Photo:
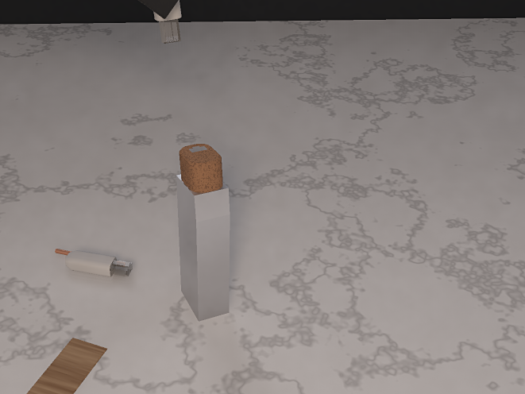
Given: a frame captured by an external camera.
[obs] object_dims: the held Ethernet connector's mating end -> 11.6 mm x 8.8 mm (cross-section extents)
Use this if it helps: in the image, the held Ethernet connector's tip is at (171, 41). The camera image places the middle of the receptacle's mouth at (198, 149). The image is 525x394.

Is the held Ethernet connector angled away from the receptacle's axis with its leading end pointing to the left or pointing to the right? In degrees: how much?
right, 3°

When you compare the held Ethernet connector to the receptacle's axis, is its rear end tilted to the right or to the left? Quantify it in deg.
left, 3°

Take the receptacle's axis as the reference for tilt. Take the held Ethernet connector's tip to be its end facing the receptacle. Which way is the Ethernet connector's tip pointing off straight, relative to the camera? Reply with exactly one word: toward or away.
toward

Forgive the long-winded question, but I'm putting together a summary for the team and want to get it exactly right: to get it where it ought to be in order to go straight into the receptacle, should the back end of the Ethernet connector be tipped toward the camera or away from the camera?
Toward

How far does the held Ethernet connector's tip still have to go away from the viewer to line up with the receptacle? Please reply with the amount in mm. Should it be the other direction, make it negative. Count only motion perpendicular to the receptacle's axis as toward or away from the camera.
4.0
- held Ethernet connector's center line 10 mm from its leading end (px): (169, 26)
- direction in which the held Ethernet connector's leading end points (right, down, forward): [0.10, 0.91, 0.41]

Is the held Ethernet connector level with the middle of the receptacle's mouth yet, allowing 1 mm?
no
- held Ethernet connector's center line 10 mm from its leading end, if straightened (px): (170, 26)
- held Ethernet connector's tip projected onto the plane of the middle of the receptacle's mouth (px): (180, 152)
